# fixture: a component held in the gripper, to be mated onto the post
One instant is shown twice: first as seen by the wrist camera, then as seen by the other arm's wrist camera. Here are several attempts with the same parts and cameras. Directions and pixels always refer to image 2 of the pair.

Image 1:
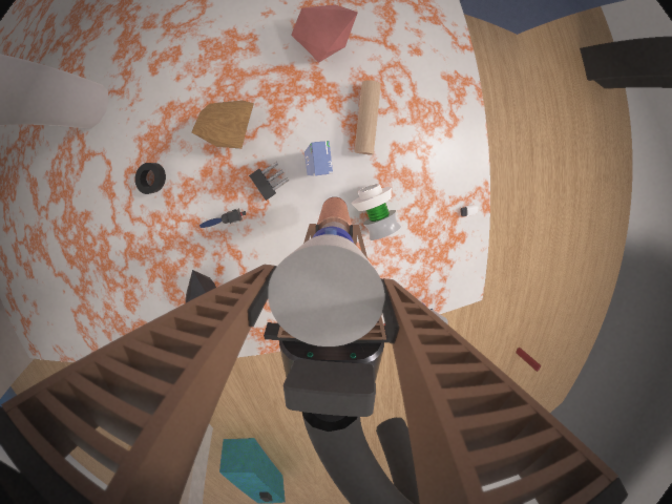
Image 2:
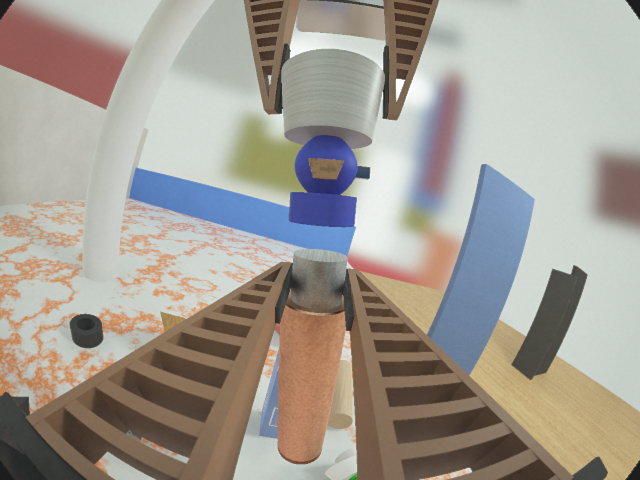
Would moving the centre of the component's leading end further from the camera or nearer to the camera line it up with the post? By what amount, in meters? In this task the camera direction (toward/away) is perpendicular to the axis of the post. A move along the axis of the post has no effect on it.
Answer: 0.002 m nearer
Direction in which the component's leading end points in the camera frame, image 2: [-0.08, 0.98, 0.15]

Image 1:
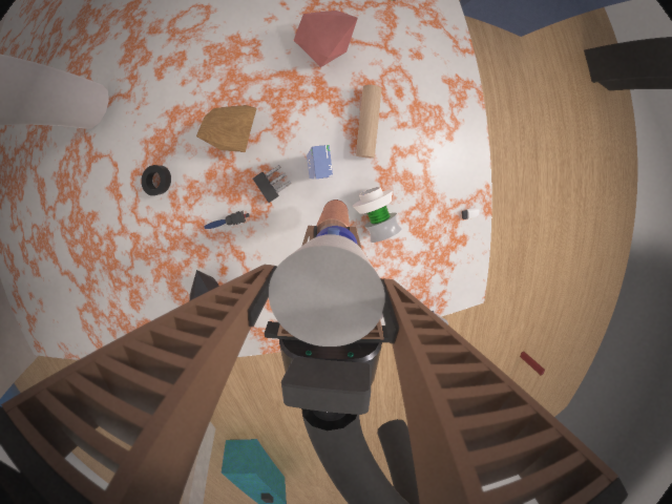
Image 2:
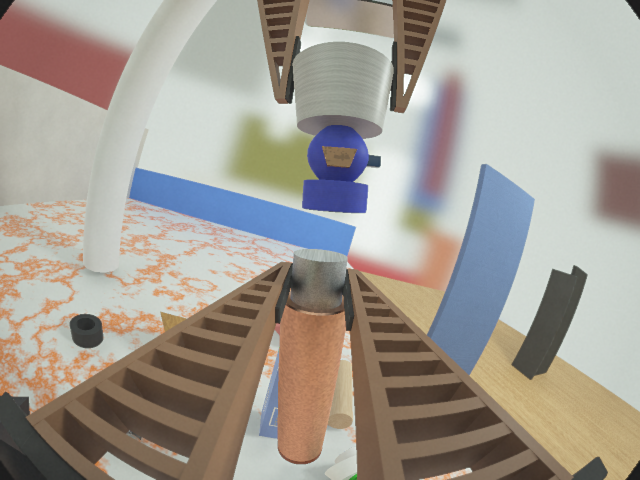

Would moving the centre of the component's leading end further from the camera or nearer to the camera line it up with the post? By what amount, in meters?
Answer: 0.004 m nearer
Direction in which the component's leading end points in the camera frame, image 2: [-0.07, 0.98, 0.18]

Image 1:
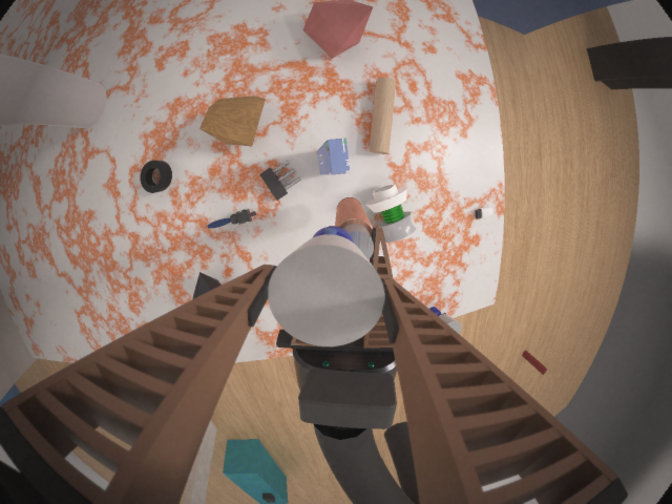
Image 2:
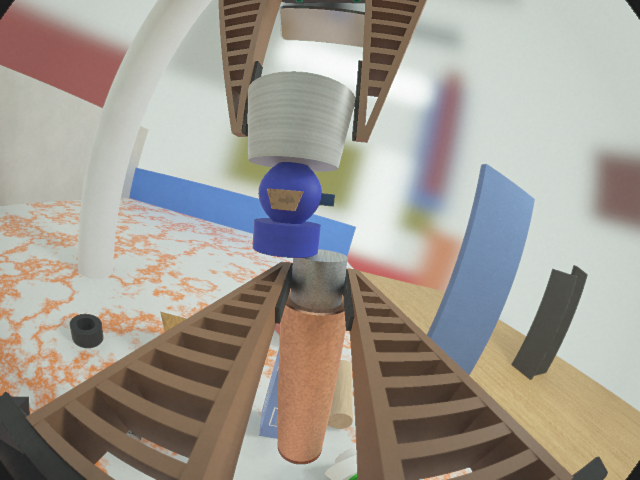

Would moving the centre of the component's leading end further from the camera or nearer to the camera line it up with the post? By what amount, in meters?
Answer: 0.001 m nearer
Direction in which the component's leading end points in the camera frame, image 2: [-0.10, 0.98, 0.16]

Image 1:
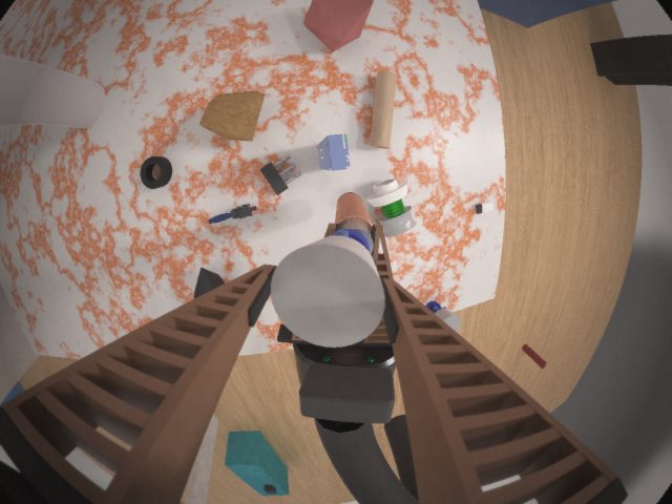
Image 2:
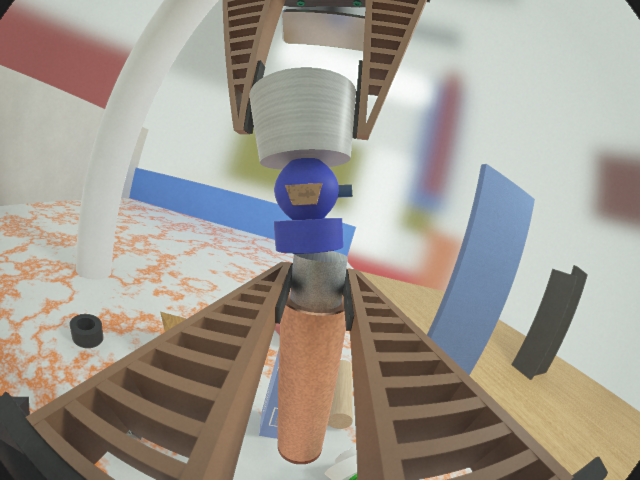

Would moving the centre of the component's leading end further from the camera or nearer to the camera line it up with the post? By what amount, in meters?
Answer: 0.002 m further
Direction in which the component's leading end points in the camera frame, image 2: [0.05, 0.99, 0.10]

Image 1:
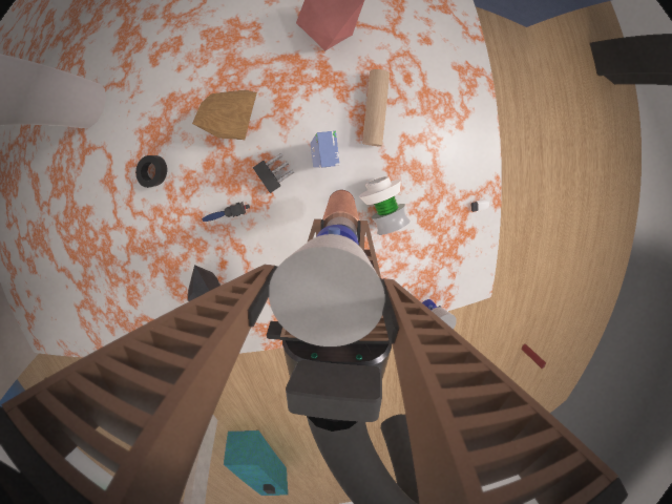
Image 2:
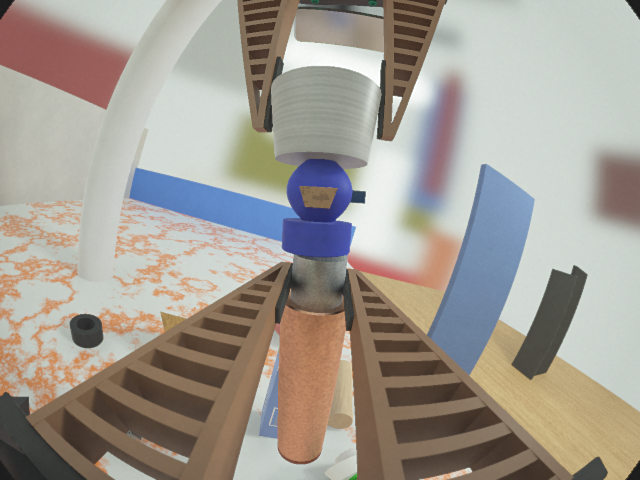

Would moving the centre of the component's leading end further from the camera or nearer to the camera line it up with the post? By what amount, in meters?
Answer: 0.002 m further
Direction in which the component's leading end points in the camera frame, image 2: [-0.06, 0.99, 0.15]

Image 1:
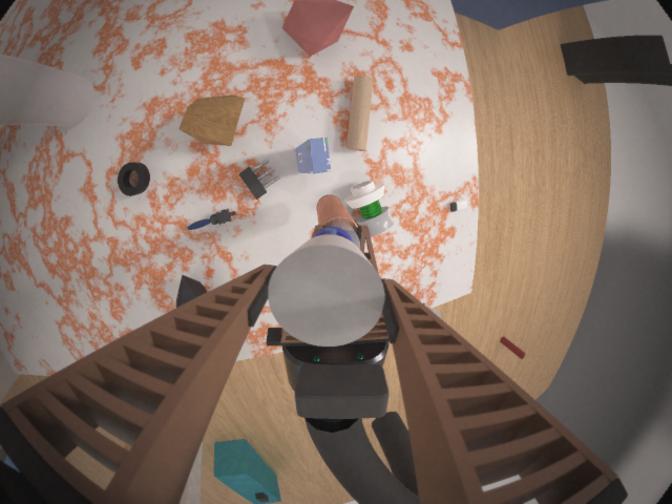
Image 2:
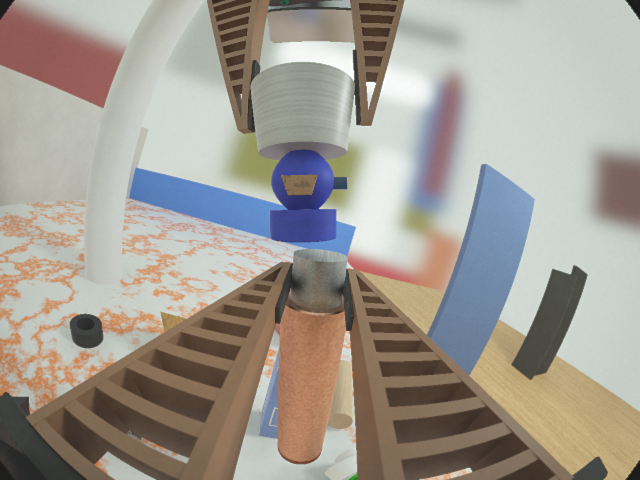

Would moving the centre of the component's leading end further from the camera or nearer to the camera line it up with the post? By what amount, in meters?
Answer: 0.001 m nearer
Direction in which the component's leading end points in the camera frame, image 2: [0.01, 0.99, 0.14]
